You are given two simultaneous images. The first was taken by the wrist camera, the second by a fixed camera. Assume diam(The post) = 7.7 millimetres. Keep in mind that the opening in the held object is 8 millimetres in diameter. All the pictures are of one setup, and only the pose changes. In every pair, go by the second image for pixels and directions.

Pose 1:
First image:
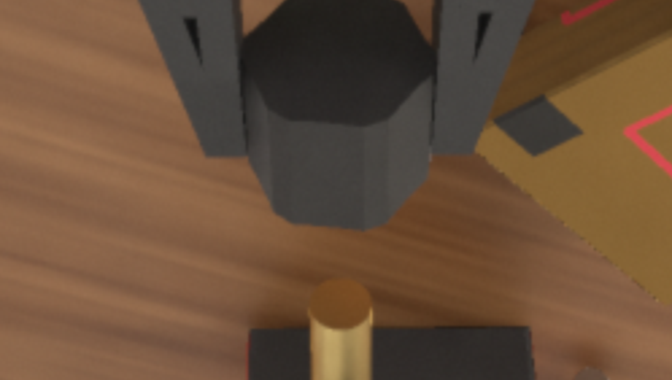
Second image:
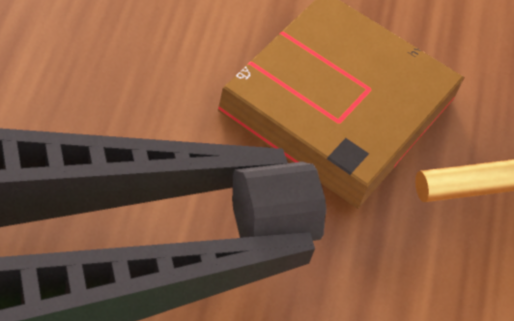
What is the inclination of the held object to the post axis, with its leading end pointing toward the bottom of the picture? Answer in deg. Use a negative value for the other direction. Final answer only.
0
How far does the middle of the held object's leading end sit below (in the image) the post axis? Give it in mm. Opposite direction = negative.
0.0
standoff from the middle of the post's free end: 27.8 mm

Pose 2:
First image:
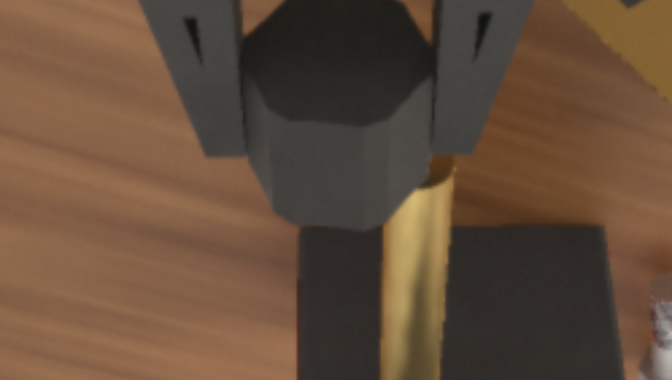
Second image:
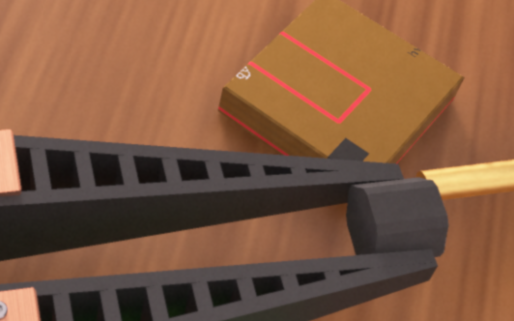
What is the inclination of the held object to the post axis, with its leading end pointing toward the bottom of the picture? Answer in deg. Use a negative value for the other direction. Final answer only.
0
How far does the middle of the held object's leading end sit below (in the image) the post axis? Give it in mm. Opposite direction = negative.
7.3
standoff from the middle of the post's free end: 1.2 mm

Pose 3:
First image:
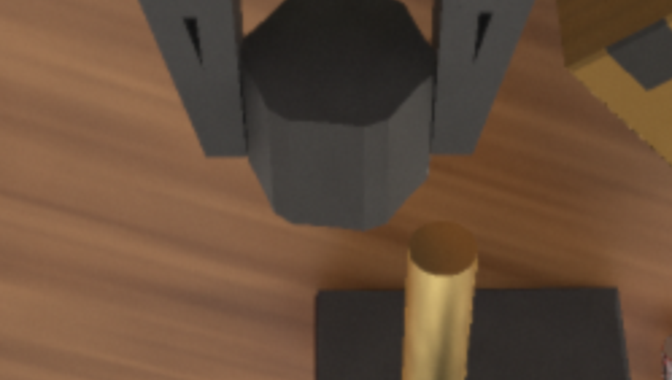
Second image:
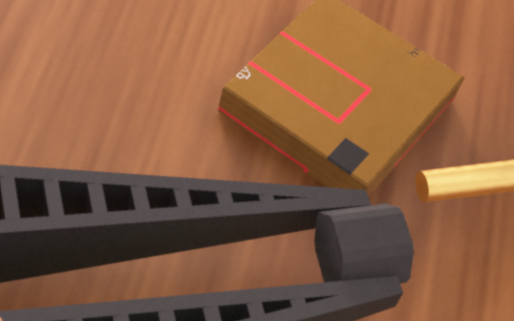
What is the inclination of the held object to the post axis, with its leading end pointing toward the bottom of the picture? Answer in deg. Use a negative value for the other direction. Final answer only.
0
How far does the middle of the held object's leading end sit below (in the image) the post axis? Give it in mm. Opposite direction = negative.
12.5
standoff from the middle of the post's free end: 8.8 mm
